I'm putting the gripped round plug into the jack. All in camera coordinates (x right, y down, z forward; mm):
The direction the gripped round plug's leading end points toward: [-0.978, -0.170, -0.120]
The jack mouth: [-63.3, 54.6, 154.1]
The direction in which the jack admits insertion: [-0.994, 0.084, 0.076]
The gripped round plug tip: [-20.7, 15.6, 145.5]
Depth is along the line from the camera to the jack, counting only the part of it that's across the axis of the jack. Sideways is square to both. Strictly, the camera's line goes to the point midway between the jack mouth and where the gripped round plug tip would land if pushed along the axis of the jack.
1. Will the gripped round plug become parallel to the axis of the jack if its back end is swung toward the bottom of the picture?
No

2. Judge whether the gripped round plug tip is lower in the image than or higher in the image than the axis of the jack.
Higher

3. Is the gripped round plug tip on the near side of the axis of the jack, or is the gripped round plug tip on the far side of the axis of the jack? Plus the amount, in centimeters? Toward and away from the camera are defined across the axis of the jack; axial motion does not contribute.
1.23 cm to the near side

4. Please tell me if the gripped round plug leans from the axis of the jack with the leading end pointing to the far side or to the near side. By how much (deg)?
14 deg to the near side
